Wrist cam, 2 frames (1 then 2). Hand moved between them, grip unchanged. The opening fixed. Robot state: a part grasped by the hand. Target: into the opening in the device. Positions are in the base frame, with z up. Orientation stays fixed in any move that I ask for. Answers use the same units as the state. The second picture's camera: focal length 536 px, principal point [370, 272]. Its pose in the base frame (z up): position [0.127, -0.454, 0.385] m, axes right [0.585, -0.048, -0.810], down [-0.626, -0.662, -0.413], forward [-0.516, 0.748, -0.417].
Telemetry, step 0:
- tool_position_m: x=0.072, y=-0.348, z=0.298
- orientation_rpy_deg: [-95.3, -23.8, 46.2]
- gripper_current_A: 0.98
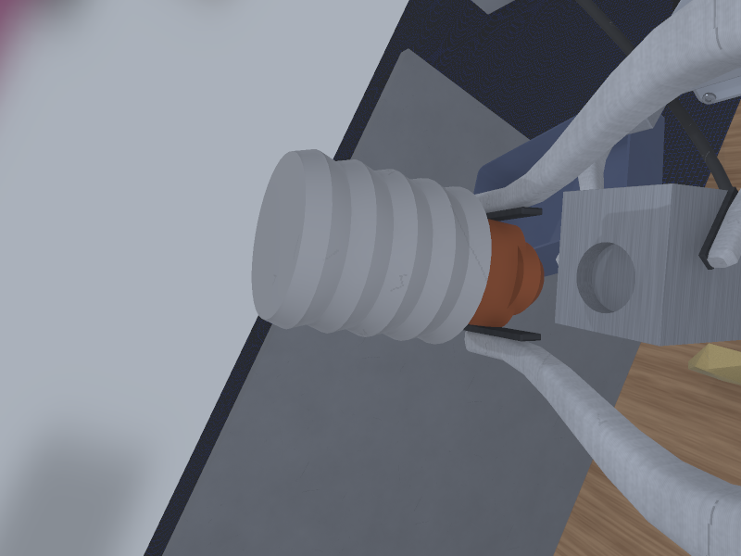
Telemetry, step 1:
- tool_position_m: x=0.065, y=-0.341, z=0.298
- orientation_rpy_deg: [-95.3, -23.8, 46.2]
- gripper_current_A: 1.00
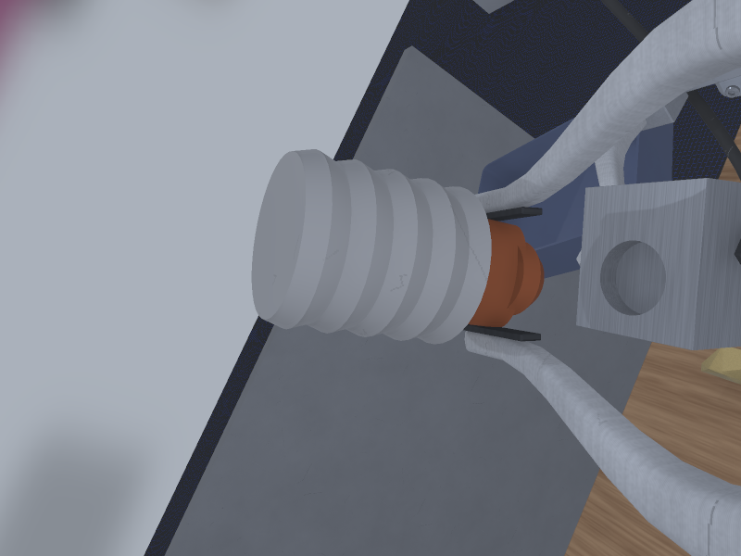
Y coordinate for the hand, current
-0.341 m

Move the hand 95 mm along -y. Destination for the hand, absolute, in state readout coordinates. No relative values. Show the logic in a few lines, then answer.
Now at x=0.065, y=-0.341, z=0.298
Move by x=0.000, y=-0.095, z=0.000
x: 0.065 + 0.000 = 0.065
y: -0.341 - 0.095 = -0.436
z: 0.298 + 0.000 = 0.298
Final answer: x=0.065, y=-0.436, z=0.298

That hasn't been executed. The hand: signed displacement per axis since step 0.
x=-0.007, y=0.007, z=0.000
